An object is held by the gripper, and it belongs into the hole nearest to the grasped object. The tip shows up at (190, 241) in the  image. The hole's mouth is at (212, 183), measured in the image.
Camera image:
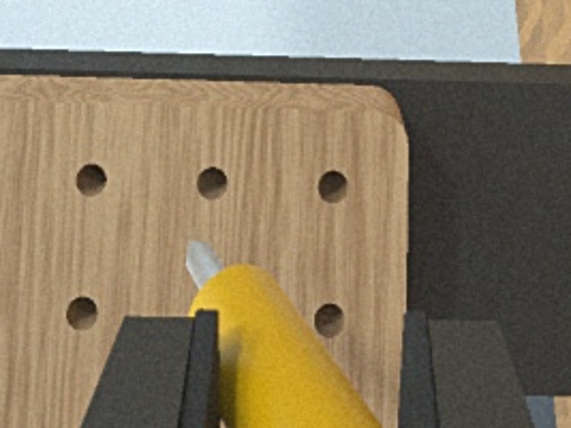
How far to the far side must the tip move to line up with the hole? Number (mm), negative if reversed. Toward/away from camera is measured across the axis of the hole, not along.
3
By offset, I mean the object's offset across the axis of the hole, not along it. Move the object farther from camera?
Yes
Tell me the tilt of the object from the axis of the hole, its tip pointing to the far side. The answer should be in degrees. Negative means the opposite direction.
7
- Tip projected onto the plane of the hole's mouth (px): (215, 163)
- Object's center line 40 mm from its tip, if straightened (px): (133, 420)
